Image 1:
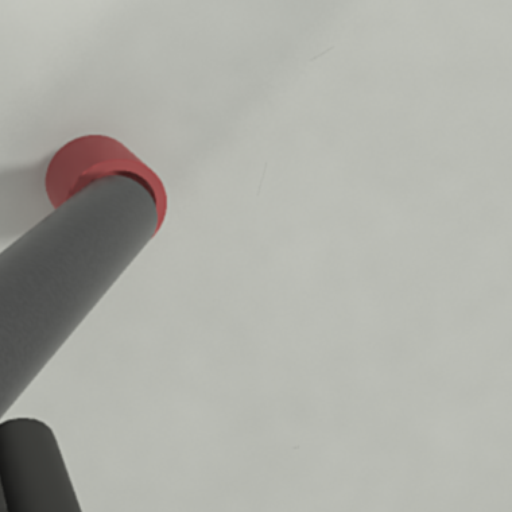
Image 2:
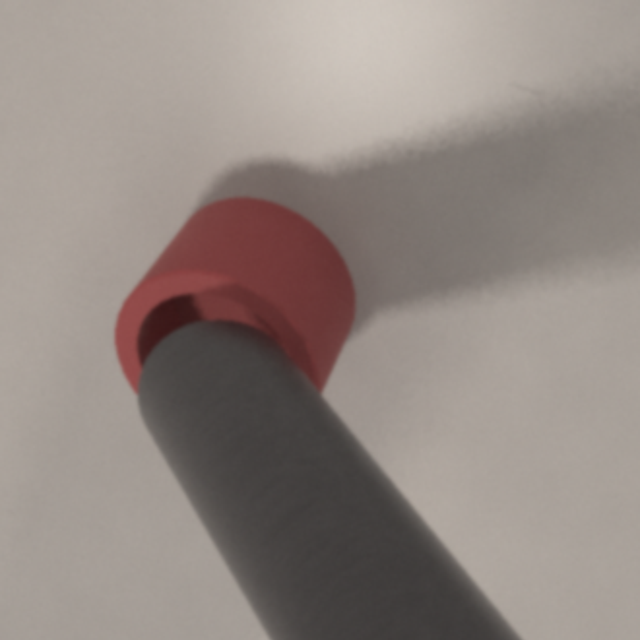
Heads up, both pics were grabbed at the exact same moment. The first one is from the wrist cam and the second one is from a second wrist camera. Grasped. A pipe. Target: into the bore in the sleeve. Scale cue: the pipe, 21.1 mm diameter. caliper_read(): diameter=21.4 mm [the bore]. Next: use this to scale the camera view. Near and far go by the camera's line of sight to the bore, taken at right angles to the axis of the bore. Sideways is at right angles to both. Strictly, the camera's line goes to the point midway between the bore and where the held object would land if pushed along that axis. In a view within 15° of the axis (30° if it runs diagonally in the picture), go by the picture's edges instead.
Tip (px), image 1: [115, 214]
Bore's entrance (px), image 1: [116, 208]
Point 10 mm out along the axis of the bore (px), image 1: [127, 221]
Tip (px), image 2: [221, 395]
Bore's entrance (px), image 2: [217, 366]
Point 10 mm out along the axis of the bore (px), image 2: [195, 403]
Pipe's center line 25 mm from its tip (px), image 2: [281, 482]
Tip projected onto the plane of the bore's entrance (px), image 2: [235, 371]
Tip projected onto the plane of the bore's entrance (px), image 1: [108, 205]
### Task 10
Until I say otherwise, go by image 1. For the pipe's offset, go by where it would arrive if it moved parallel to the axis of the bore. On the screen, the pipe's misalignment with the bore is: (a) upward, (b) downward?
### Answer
(a) upward
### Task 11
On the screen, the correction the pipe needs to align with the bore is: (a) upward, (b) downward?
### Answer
(b) downward
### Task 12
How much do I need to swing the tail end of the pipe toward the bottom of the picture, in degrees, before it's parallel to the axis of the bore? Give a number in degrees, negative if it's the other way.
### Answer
1.0
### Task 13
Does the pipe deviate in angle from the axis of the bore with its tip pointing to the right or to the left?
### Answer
Right
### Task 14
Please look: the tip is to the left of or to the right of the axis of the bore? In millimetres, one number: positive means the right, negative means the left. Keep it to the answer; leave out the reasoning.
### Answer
-2.2
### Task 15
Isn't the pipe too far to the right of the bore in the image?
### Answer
No
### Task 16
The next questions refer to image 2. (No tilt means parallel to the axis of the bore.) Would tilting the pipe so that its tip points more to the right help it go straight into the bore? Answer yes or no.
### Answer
yes
